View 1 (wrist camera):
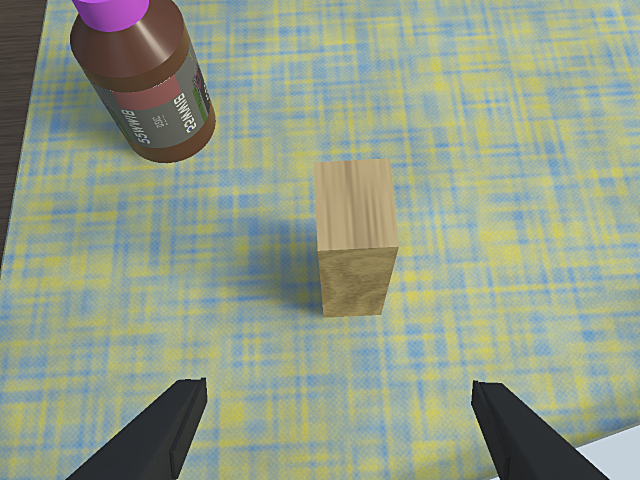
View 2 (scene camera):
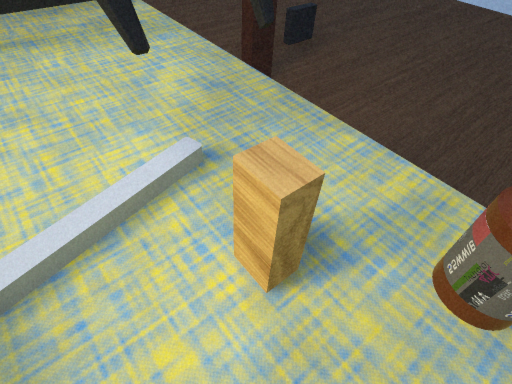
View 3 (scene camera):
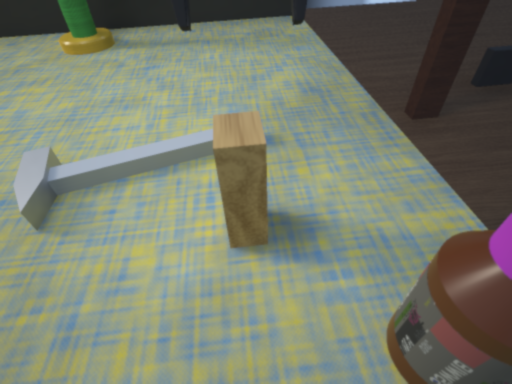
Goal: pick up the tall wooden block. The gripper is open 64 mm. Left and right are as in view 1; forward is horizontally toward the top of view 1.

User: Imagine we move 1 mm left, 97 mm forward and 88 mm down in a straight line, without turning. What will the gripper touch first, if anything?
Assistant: Nothing
